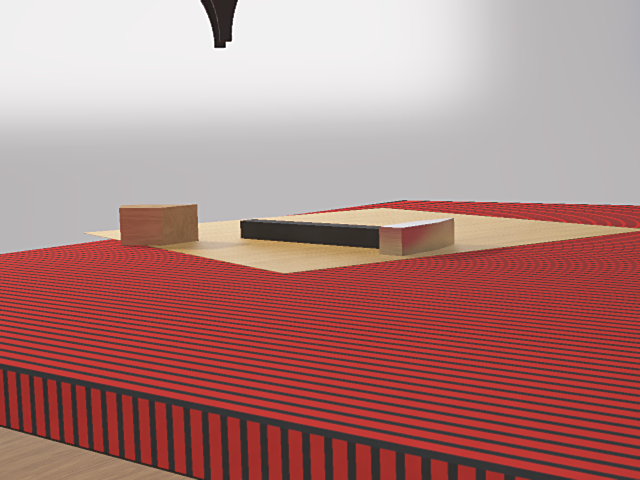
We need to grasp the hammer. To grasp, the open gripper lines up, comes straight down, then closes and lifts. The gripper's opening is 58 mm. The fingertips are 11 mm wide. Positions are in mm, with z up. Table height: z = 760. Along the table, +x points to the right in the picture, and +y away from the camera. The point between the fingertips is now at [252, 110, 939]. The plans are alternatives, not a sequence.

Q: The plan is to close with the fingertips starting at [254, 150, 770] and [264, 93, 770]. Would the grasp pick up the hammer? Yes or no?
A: No

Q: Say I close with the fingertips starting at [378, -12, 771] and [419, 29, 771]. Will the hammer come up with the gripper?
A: Yes

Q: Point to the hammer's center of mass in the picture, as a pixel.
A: [403, 236]

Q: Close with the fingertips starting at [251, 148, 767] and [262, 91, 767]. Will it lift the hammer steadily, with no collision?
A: No

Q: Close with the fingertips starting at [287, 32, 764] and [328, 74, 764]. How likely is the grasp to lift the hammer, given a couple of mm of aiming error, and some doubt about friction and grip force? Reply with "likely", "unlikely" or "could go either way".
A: unlikely

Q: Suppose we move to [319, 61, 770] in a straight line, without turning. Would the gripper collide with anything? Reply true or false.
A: true

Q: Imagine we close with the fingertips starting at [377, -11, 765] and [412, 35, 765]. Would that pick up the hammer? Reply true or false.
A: true

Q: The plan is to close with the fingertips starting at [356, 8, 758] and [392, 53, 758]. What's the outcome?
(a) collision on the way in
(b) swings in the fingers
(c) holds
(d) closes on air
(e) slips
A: a

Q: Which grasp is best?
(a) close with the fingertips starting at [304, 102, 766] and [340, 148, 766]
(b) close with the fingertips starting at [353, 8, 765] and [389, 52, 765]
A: (b)

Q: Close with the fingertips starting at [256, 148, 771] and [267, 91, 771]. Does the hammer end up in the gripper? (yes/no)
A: no
